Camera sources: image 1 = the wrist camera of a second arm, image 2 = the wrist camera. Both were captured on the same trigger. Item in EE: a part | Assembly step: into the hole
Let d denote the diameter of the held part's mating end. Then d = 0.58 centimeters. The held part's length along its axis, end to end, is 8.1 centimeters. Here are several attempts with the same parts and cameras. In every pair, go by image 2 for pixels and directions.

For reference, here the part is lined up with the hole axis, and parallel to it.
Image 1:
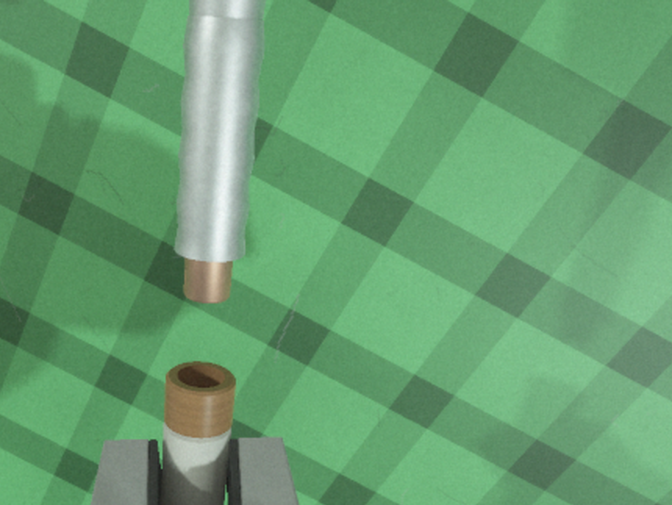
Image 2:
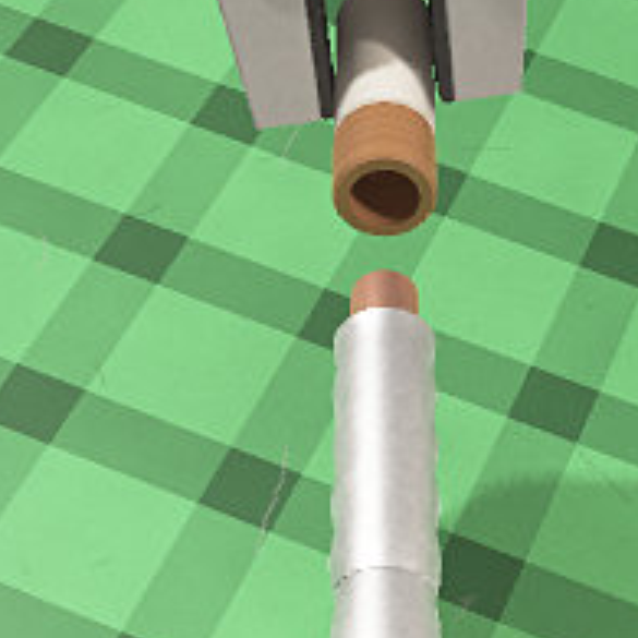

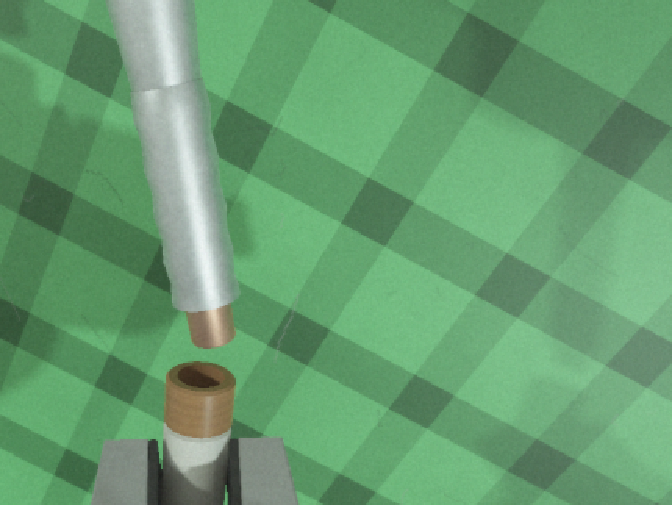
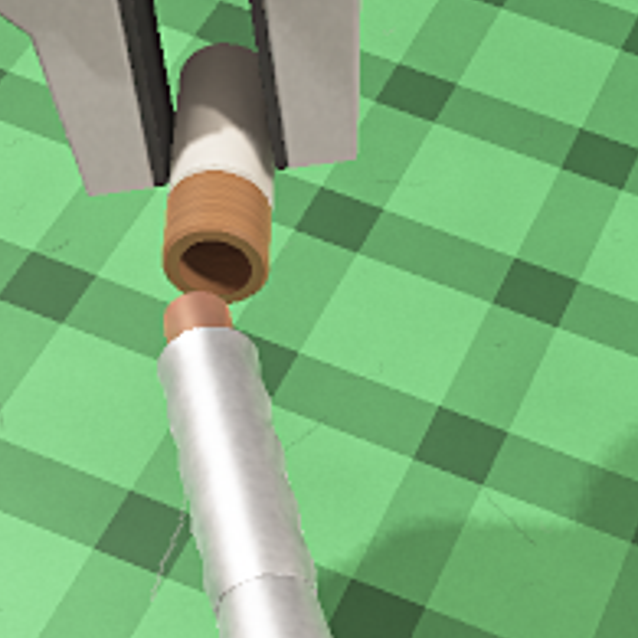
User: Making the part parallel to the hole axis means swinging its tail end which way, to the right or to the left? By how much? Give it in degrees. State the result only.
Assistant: 13° left
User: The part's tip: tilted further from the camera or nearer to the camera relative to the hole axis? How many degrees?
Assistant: 4° further

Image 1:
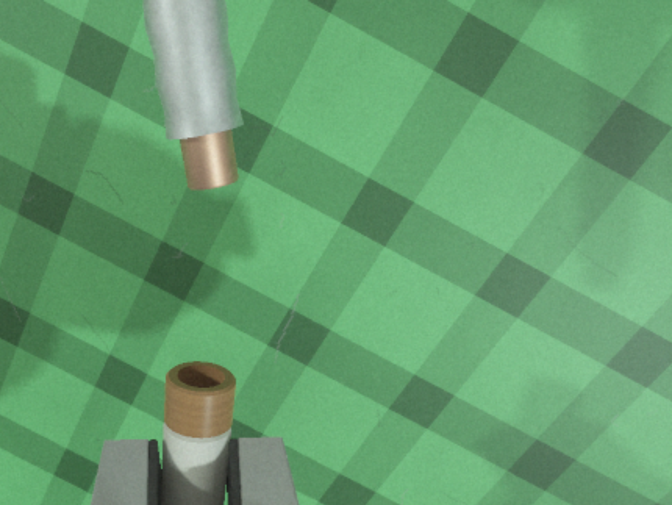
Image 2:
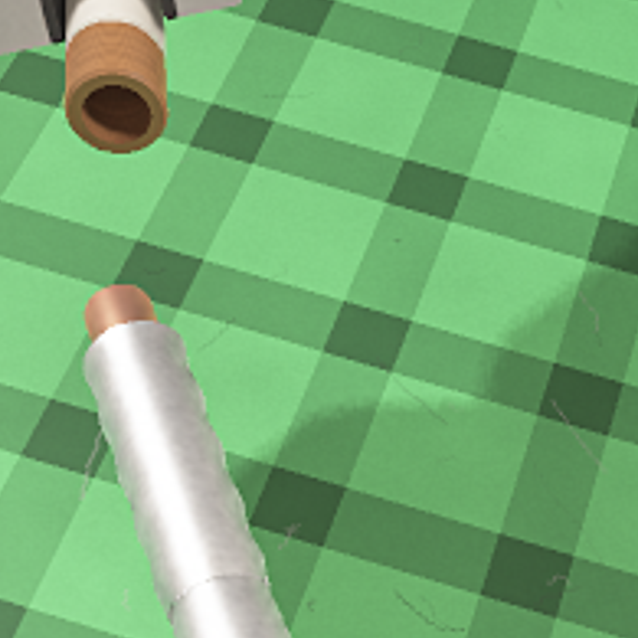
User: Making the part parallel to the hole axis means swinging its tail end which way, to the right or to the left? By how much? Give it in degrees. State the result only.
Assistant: 14° left

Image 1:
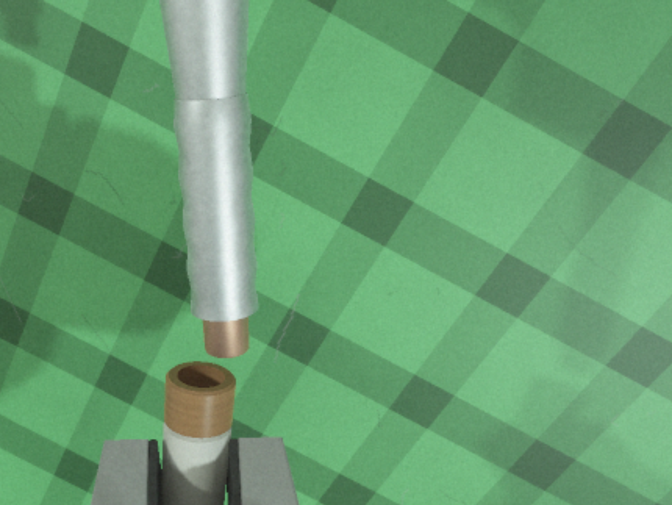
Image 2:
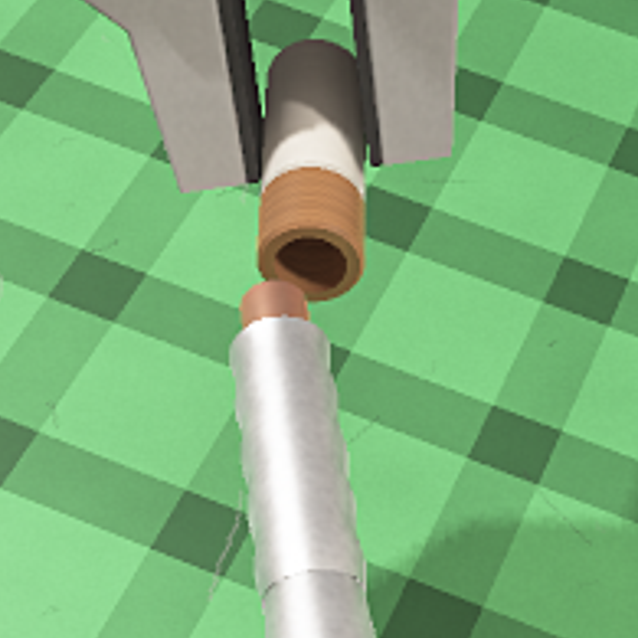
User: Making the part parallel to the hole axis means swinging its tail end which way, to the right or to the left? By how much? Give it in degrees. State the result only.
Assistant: 8° left
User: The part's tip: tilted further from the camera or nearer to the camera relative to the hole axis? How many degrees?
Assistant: 1° further
